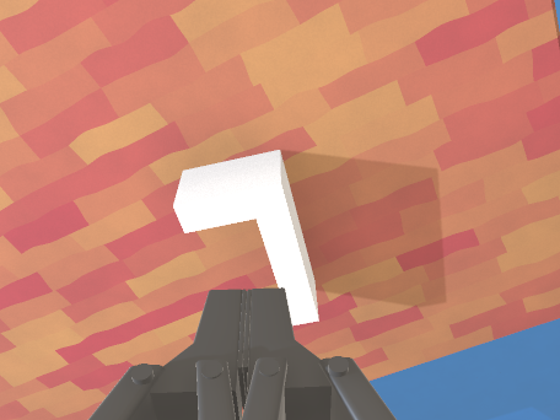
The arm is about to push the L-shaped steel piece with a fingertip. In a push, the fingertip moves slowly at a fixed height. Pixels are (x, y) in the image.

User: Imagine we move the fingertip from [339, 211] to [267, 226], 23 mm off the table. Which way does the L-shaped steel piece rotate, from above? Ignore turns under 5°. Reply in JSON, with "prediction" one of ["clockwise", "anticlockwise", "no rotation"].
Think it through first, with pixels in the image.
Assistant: In the image, it goes mostly left.
The center of mass is at [267, 229]. Projected to the push's height, it's at [267, 237].
The push's line passes above the center of mass.
Pushing left, above the center of mass, turns it counterclockwise.
Answer: {"prediction": "anticlockwise"}
